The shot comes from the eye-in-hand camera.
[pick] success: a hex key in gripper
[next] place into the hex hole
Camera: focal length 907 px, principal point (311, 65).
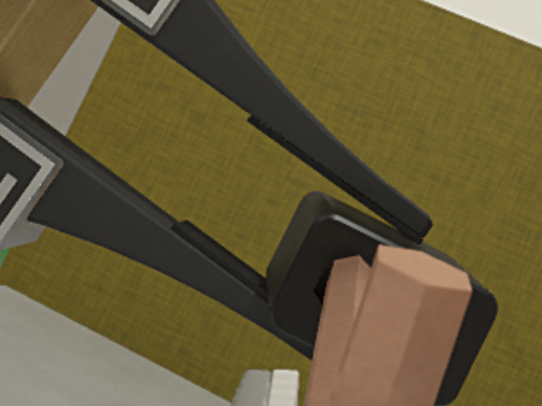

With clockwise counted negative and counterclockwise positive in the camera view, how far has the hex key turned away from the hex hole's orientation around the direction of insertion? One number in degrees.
+9.7°

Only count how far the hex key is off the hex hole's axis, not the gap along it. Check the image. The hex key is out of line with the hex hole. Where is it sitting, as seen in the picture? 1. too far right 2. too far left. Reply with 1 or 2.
1

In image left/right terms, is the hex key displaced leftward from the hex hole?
No

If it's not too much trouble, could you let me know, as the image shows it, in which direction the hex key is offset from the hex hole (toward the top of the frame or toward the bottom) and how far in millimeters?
Toward the top of the frame, 2 mm

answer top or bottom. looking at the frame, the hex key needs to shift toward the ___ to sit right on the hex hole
bottom

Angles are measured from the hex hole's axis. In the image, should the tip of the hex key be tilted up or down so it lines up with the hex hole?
down

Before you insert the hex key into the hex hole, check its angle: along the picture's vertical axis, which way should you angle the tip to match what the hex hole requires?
Down

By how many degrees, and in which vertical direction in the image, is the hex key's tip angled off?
5.1° up

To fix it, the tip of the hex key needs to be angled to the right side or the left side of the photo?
It needs to be angled to the left side.
